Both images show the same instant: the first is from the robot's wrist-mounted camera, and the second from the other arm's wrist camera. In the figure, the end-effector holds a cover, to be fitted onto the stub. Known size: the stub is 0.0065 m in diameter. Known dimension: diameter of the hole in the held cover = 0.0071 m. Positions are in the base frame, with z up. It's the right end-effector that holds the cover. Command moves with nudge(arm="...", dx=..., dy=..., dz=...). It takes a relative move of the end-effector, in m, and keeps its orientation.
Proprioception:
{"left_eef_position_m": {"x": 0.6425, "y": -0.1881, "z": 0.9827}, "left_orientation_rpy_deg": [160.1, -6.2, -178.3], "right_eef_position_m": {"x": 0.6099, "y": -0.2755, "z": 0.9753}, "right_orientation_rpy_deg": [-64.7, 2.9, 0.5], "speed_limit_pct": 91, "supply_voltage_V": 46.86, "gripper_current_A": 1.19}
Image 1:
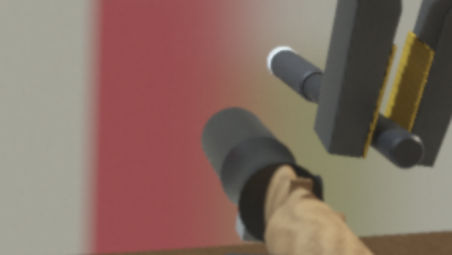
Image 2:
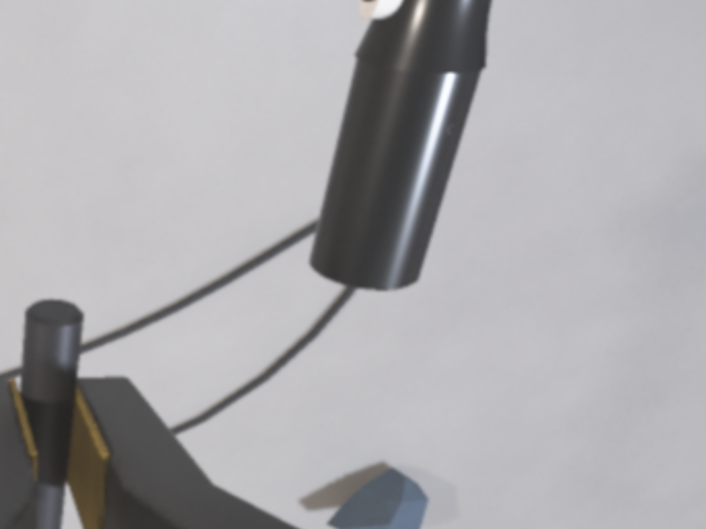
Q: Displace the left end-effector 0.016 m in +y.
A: nudge(arm="left", dx=0.0000, dy=0.0160, dz=0.0000)
